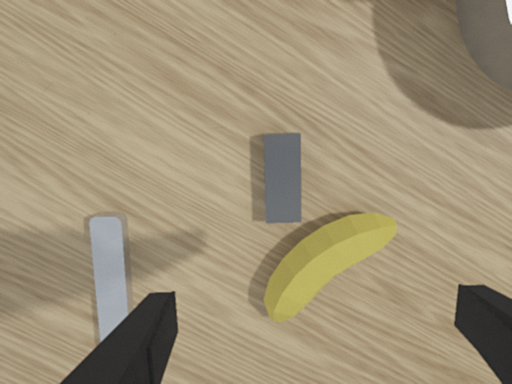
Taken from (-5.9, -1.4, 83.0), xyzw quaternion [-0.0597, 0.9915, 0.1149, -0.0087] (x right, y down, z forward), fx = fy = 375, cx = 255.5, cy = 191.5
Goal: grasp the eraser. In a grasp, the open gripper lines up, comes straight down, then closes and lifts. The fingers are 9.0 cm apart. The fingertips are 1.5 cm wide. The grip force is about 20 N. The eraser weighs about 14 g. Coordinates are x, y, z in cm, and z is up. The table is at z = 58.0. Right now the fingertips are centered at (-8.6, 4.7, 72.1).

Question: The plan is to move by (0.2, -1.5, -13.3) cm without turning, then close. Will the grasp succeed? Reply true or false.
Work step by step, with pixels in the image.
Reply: Open fingertips: (215, 182) and (351, 179)
Their height above the table: 0.8 cm
Way in: clear.
The fingers overlap it by 0.5 cm from their tips.
Width at the pads: 2.2 cm
Once gripped, the pads press on it head-on.
Weight: about 14 g
Center of mass: (282, 178), 0.2 cm horizontally from the middle of where it's gripped
The pads can hold that.
Answer: true

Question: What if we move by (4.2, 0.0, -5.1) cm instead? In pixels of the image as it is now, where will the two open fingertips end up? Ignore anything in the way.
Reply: (108, 240) and (306, 235)

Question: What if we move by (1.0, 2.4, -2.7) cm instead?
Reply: (161, 326) and (383, 321)

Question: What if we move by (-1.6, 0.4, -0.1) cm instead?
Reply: (225, 324) and (498, 318)
